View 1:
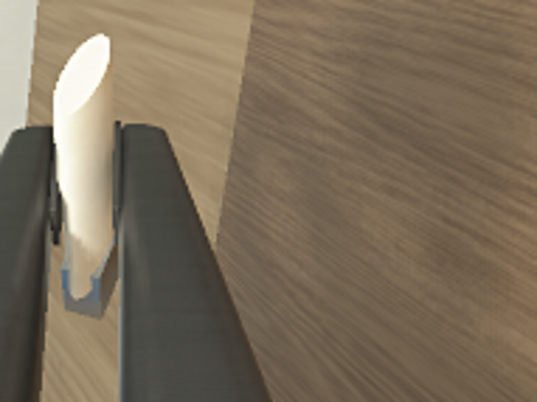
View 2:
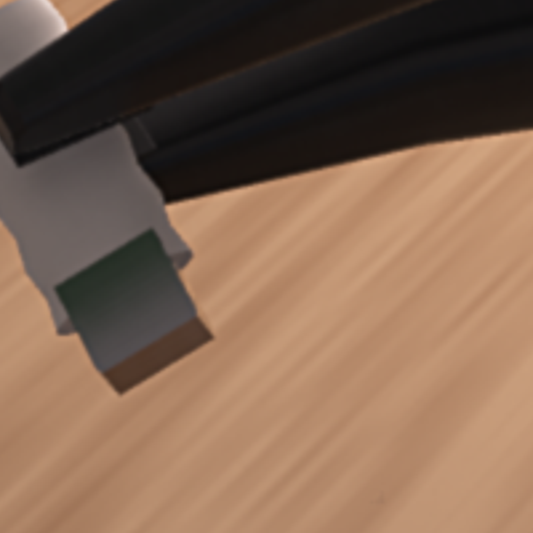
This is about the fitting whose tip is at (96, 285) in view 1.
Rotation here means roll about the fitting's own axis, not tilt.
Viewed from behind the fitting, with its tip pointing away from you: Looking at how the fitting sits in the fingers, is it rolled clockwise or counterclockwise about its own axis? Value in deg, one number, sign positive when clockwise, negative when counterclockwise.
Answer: 19
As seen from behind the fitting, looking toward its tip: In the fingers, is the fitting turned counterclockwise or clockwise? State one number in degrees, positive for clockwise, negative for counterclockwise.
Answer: 19
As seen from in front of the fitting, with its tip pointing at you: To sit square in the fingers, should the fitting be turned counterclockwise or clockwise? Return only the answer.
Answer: Clockwise
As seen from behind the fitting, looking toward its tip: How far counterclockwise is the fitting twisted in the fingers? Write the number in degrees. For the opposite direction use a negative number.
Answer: -19
